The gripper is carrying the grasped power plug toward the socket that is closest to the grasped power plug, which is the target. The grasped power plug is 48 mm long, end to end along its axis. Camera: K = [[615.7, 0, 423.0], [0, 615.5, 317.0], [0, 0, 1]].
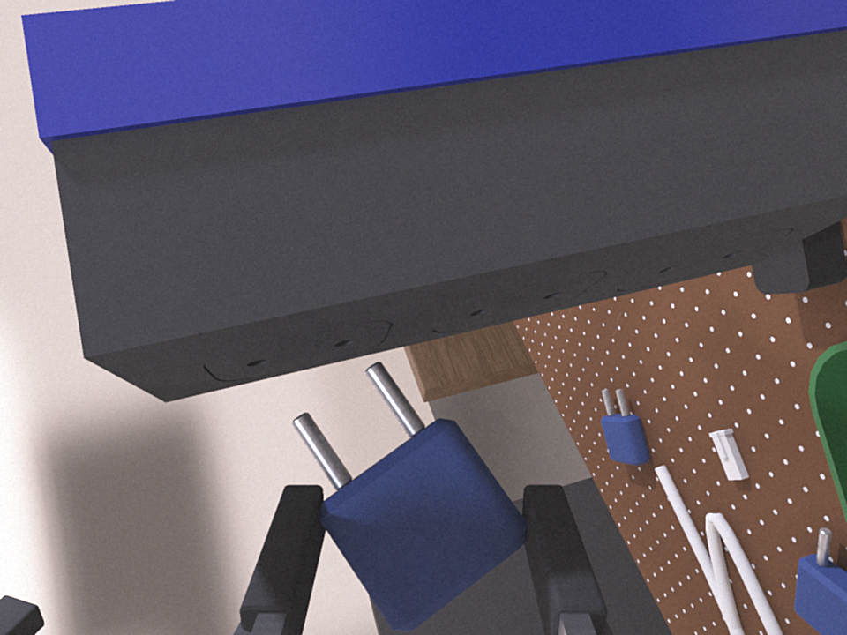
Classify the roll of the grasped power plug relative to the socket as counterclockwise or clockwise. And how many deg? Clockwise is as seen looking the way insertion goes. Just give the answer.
Counterclockwise, 9 degrees
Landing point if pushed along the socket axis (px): (325, 347)
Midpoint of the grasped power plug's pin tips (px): (335, 391)
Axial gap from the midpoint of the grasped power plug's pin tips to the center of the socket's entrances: 9.9 mm
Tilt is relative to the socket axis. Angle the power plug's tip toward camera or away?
away
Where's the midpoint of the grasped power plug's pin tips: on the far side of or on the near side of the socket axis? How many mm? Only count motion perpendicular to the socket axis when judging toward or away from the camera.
Far side, 0.6 mm
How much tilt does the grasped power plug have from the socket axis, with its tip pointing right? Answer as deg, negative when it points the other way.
-21
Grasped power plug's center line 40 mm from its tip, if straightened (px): (381, 581)
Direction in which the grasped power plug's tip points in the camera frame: [-0.58, -0.81, 0.11]
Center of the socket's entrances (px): (302, 352)
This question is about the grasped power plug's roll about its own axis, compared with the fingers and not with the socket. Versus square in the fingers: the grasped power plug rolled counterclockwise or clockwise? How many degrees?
Clockwise, 3 degrees
